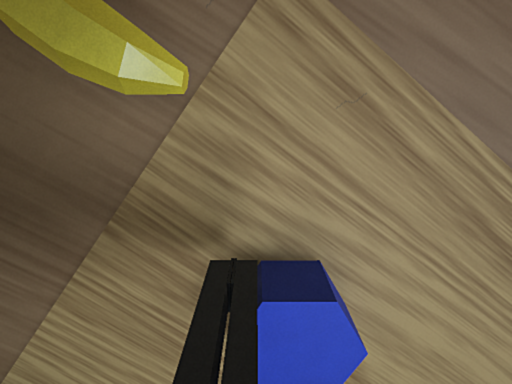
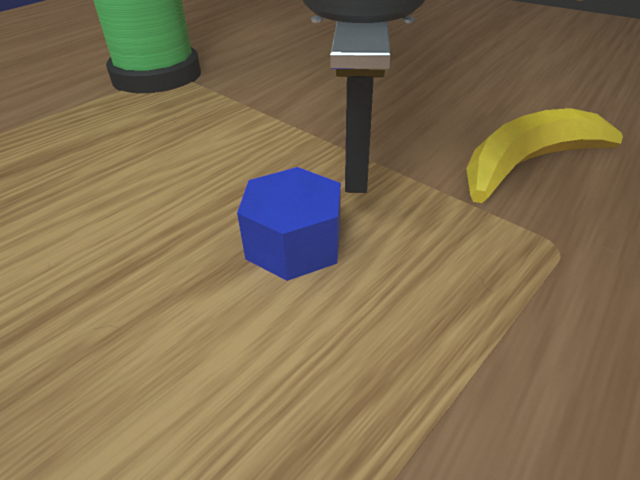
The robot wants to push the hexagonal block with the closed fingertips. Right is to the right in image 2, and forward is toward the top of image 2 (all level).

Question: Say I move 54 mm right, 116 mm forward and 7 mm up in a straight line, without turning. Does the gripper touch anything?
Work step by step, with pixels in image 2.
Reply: Path of the gripper's tip: (356, 185) to (416, 91)
Height above the table: 25 mm to 31 mm
Nothing is in the way.
Answer: No.
